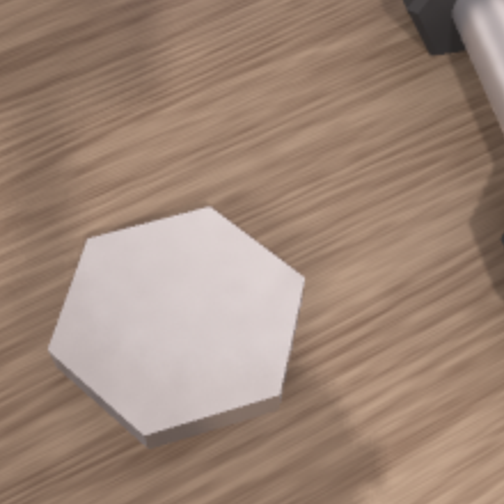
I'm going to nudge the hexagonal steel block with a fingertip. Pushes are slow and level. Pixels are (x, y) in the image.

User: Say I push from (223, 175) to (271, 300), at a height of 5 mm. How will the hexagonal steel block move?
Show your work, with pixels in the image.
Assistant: In the image, it goes mostly down.
The center of mass is at (180, 322).
The push's line passes right of the center of mass.
Pushing down, right of the center of mass, turns it clockwise.
Answer: It slides, and turns clockwise by about 20° (seen from above).
